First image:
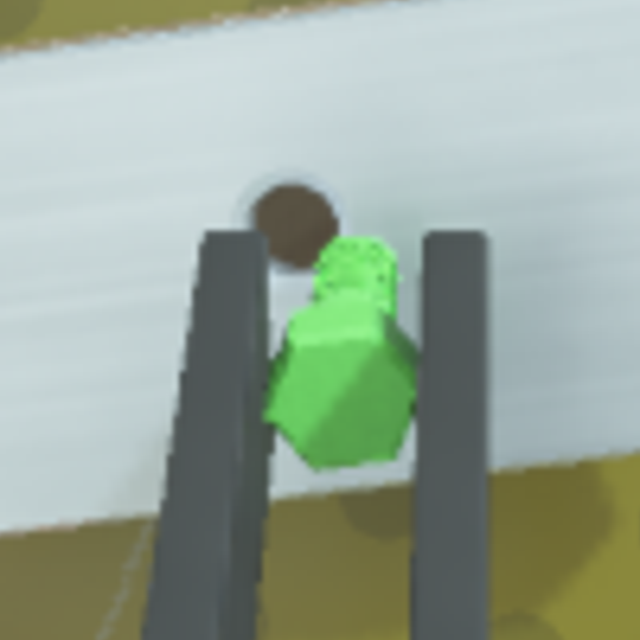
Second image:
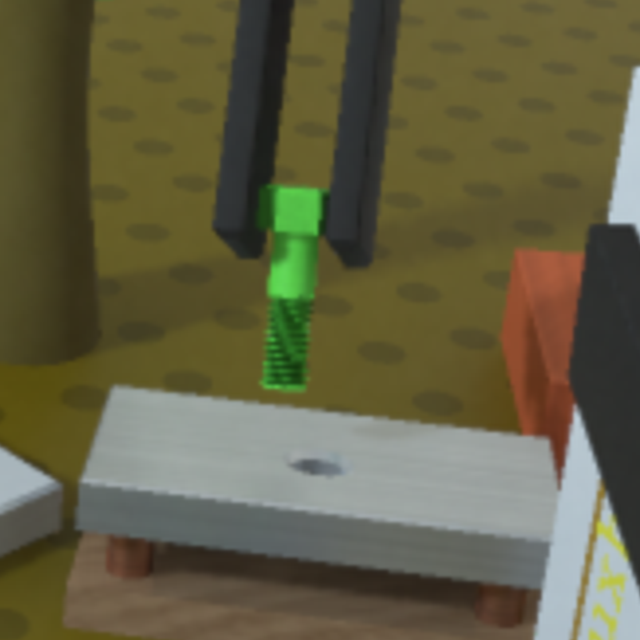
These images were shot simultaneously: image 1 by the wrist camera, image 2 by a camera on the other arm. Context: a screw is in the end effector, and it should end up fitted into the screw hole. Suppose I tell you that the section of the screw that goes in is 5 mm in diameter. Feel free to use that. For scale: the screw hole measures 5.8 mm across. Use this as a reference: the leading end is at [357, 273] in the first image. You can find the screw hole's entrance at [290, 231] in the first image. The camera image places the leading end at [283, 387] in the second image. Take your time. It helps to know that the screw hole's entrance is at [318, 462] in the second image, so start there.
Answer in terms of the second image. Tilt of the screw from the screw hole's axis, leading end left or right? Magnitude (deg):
Right, 2°

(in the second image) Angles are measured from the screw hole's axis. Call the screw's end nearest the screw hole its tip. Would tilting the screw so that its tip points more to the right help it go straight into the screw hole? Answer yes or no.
no

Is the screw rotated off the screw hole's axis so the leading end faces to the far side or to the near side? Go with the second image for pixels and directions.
Near side

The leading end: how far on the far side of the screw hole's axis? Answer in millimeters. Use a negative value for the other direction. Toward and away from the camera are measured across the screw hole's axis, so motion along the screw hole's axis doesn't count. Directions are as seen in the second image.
2.4

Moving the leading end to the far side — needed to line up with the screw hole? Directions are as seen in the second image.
No
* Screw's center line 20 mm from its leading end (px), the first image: [343, 393]
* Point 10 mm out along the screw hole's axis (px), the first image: [268, 248]
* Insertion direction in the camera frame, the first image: [0.06, -0.11, 0.99]
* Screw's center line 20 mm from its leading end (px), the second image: [299, 200]
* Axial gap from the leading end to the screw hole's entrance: 7.1 mm
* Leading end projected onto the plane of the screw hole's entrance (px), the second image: [276, 449]
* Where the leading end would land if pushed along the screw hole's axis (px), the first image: [369, 260]
